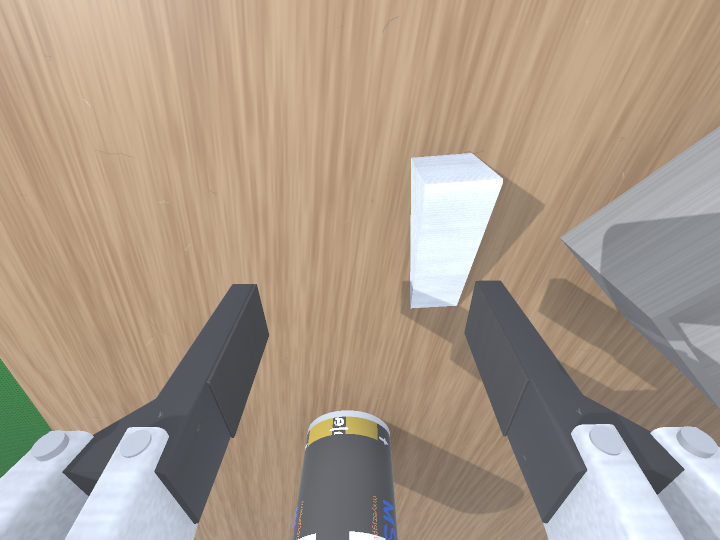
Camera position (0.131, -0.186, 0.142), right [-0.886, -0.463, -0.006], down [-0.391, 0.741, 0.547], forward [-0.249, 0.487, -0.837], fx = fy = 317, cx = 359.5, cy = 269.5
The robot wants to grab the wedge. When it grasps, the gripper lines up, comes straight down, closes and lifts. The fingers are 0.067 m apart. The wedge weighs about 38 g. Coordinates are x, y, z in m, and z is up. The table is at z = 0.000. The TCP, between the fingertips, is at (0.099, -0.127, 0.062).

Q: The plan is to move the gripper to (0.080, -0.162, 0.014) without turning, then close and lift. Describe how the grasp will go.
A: It's held firmly, and lifts cleanly.
